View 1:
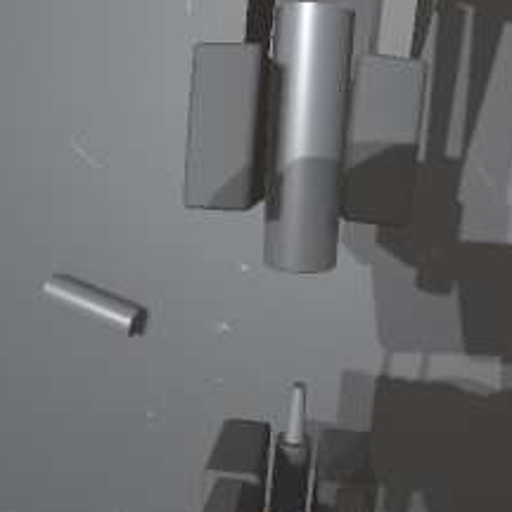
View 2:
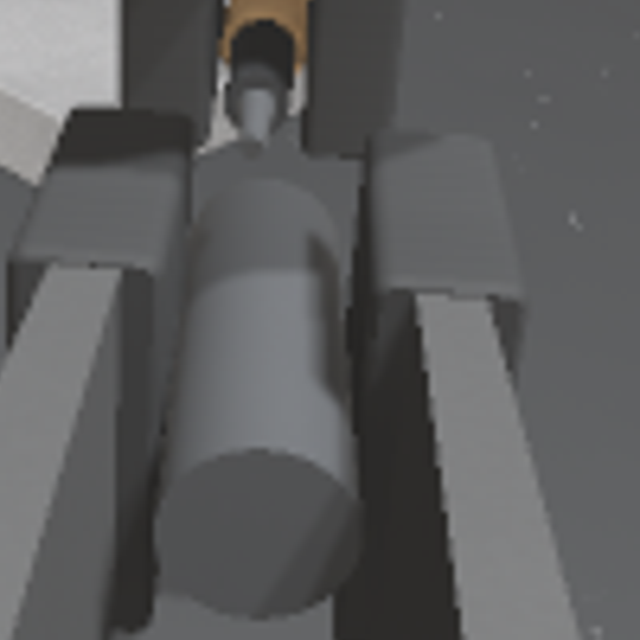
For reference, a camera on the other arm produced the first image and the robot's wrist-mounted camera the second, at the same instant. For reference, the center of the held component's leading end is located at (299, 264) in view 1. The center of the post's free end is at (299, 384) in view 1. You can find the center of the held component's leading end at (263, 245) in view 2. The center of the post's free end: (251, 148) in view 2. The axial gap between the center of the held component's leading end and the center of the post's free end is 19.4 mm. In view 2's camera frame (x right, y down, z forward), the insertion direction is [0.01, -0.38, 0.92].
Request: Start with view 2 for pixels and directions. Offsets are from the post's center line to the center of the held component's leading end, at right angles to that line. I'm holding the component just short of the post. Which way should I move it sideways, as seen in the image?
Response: Left.
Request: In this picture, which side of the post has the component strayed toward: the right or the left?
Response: It has strayed toward the right.
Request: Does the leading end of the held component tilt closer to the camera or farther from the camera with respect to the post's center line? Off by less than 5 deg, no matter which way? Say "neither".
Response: neither
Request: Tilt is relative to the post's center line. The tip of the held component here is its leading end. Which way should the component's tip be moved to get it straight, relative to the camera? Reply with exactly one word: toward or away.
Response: toward
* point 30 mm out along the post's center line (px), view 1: (318, 193)
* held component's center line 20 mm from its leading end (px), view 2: (260, 379)
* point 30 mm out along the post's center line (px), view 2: (229, 326)
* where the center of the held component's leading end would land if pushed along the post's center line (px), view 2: (272, 141)
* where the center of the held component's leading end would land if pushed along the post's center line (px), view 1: (288, 385)
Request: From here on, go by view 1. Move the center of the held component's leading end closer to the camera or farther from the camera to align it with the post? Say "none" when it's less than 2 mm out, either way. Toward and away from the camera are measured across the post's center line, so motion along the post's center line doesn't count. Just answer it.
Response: none
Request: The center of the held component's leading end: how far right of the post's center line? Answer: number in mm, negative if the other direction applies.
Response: -1.7
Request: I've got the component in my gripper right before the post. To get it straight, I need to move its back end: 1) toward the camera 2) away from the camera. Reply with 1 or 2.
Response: 2
